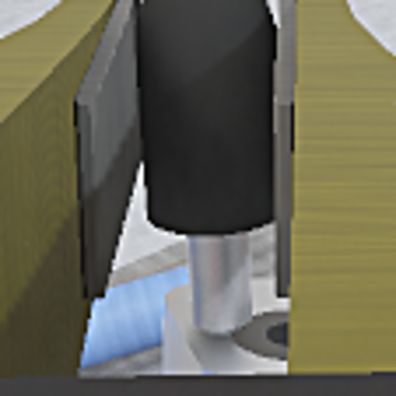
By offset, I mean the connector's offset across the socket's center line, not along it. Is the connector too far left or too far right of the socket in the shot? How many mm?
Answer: Left, 6.7 mm
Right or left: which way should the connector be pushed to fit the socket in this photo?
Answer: It should be pushed to the right.
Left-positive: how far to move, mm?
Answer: -6.7 mm
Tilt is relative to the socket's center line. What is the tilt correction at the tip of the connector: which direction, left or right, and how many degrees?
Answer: Left, 5°
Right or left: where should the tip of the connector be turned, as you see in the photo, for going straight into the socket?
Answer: left
